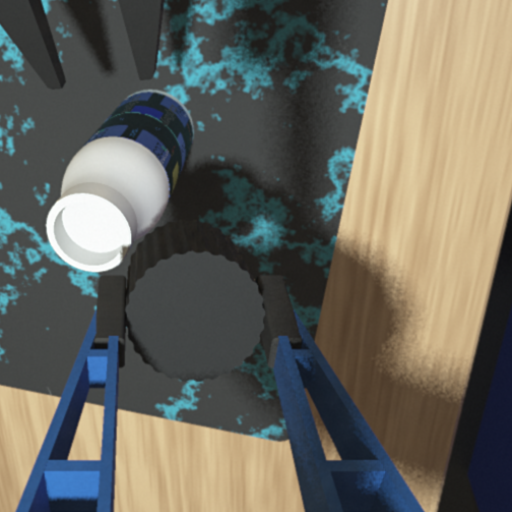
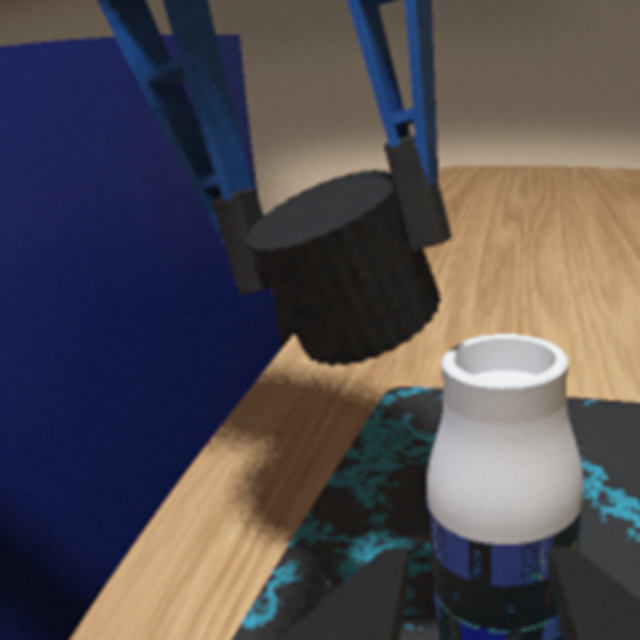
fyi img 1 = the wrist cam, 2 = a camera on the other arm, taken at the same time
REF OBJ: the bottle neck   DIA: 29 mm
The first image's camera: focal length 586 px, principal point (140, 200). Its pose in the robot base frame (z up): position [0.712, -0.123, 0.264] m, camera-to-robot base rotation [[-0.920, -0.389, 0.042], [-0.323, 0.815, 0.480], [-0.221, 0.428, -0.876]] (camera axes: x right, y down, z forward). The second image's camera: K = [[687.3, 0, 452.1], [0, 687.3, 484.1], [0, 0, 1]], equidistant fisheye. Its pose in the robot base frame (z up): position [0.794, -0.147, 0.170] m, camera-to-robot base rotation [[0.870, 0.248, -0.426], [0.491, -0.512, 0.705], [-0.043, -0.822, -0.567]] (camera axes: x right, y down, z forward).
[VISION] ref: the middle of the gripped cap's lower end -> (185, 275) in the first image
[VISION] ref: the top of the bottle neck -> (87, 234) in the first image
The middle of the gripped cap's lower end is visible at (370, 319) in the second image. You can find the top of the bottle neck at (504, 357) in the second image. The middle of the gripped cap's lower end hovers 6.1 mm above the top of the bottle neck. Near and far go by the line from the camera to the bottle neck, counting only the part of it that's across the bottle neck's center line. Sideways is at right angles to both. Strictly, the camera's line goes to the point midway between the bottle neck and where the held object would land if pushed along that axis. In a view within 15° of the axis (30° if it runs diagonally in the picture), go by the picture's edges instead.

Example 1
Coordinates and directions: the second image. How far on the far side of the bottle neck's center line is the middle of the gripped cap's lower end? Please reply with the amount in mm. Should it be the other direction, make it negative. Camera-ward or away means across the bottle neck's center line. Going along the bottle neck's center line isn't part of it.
+14.2

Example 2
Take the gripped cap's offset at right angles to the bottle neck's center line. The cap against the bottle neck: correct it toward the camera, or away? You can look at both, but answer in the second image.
toward the camera

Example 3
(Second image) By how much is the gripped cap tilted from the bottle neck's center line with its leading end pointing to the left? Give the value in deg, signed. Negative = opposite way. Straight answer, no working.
-15

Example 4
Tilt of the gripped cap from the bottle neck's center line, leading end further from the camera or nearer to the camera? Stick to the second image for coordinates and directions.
further

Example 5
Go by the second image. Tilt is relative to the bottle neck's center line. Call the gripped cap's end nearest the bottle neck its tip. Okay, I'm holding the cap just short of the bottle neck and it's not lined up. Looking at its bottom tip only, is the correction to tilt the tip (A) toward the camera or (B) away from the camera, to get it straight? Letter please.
A

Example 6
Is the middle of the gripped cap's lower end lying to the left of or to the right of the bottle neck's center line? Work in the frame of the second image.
left

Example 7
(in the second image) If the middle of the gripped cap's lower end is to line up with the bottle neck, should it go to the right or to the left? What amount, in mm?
31.1 mm right
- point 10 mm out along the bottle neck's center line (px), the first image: (78, 250)
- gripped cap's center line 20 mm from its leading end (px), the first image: (191, 300)
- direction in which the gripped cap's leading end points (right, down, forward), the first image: [0.00, -0.22, 0.98]
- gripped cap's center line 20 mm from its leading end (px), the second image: (339, 250)
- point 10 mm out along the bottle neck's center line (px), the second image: (504, 317)
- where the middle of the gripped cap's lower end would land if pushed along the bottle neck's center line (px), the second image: (373, 342)
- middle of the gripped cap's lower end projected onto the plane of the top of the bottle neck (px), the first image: (188, 265)
